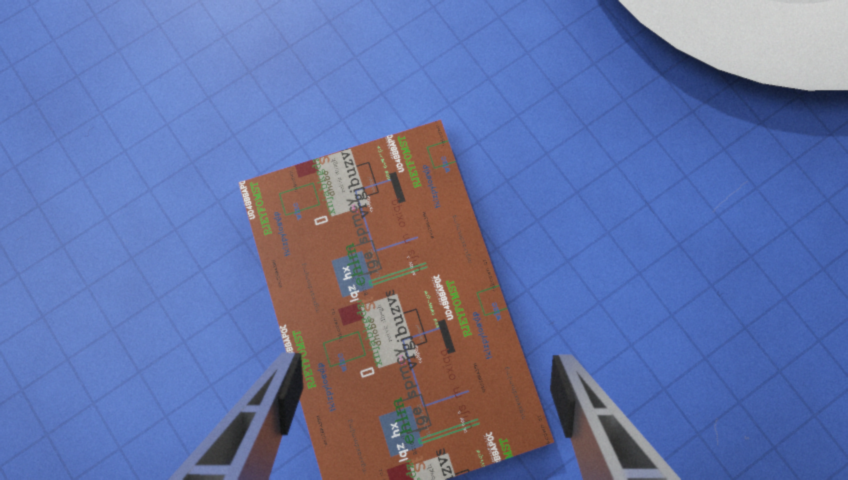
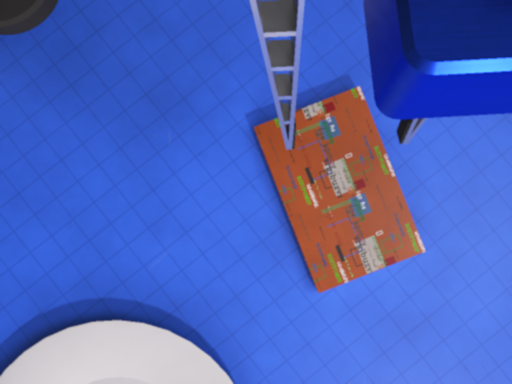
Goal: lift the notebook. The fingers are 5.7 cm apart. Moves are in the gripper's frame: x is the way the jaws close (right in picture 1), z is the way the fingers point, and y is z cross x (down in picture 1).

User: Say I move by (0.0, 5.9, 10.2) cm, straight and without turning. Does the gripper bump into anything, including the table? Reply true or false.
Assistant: true
